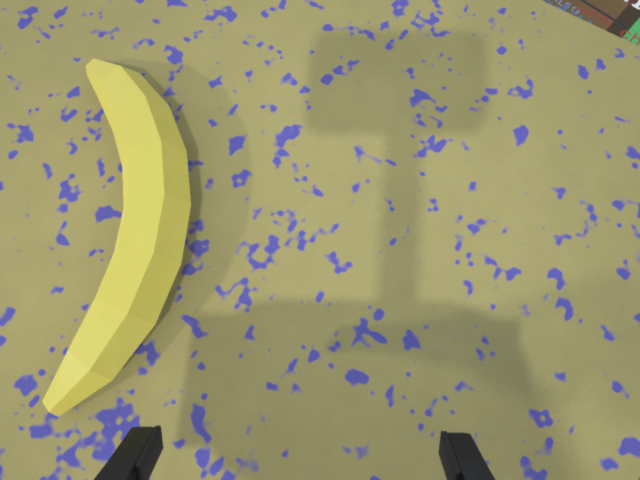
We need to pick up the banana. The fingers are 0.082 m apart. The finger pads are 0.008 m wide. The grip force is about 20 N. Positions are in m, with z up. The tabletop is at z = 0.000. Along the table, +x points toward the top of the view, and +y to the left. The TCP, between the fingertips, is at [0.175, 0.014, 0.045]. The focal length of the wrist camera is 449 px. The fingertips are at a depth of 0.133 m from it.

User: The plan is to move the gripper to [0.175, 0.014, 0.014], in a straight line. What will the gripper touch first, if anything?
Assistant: Nothing

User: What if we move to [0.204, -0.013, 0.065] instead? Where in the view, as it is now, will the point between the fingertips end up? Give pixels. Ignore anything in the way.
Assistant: [396, 329]

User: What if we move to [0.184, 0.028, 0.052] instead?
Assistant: [250, 406]
